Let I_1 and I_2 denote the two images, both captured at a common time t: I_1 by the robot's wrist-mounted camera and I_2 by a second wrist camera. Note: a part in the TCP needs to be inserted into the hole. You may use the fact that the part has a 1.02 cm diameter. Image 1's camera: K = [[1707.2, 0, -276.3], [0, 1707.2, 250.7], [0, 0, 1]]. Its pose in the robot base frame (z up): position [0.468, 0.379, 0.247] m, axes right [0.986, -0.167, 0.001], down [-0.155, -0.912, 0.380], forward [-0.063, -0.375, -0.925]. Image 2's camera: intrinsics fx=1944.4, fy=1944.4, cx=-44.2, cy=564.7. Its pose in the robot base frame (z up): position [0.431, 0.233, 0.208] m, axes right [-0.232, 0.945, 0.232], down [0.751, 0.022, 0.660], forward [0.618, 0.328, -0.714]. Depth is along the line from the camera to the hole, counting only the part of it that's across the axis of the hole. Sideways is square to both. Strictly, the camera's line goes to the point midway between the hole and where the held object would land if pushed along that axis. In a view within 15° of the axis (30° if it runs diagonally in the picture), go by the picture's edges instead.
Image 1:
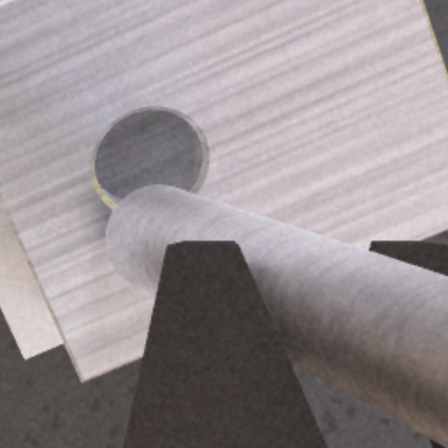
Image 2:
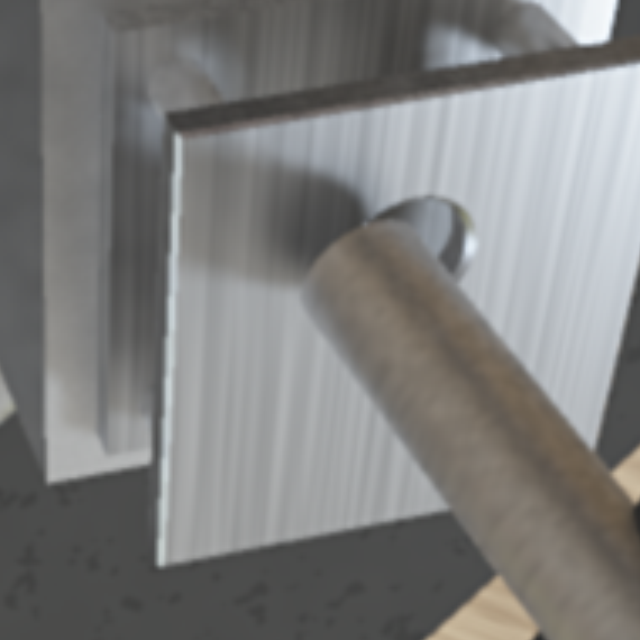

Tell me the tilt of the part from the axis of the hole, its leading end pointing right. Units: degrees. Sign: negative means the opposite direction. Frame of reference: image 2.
-2
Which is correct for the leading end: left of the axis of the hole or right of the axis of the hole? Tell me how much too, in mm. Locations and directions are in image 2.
left, 3.5 mm
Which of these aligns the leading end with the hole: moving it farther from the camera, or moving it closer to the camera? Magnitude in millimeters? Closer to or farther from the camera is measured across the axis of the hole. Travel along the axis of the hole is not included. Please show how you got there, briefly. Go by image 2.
Image 2: leading end at (359, 271), hole at (407, 259)
Image 1: leading end at (156, 236), hole at (150, 163)
Let g be the gap along the axis, d the offset away from image 2's camera, and s the offset to the right in image 2
s ≈ -3.5 mm
In image 2 it looks -1.4 mm out along the axis: 0.68 g + 0.74 d + 0.01 s = -1.4
In image 1 it looks -3.5 mm across the axis (right is positive): 0.92 d - 0.38 s = -3.5
Solving: g = 3.7 mm, d = -5.2 mm
Final answer: farther, 5.2 mm
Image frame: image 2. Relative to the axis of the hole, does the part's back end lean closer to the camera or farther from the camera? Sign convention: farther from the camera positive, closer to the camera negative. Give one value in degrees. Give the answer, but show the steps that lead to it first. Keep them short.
If it were straight, the part would be seen about 42° from end-on
It's seen about 56° from end-on
Its back end leans 56 - 42 = 14° farther from the camera, so its leading end points closer to the camera
Final answer: 14
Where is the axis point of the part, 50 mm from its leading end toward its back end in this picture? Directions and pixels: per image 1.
(405, 341)
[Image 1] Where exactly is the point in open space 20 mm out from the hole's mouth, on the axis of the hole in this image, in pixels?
(203, 239)
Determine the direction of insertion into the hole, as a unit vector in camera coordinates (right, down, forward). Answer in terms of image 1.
[0.00, -0.38, 0.92]
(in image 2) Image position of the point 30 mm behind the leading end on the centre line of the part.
(581, 559)
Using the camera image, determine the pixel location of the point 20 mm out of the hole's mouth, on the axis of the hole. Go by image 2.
(517, 410)
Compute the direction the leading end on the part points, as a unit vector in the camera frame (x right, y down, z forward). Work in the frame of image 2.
[-0.40, -0.74, 0.54]
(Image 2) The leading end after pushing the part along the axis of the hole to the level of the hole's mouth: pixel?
(341, 245)
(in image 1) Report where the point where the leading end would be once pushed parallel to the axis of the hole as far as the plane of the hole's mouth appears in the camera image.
(147, 223)
